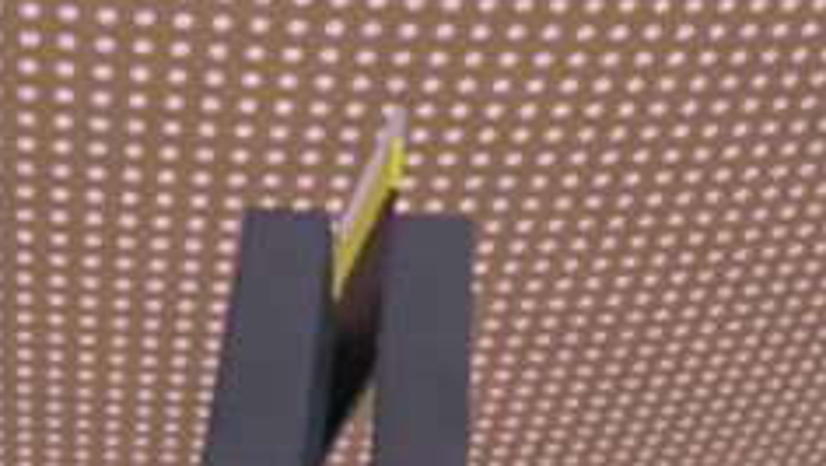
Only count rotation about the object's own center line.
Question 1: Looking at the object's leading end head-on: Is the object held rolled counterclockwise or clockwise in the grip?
Counterclockwise
